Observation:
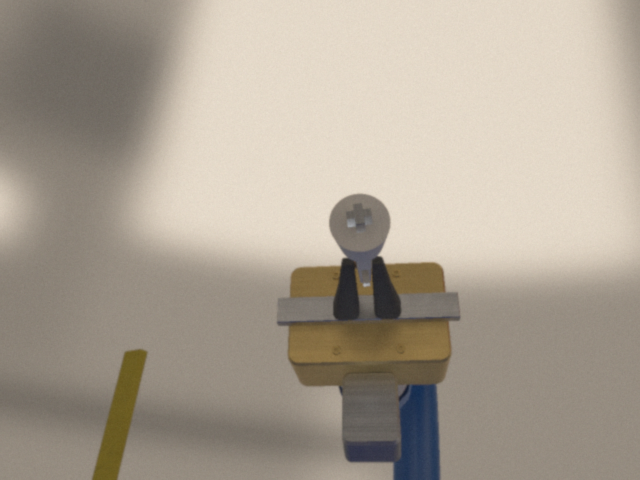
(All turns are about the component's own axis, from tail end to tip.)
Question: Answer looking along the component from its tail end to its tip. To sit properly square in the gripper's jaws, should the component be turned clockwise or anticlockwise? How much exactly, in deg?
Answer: anticlockwise, 6.2 degrees
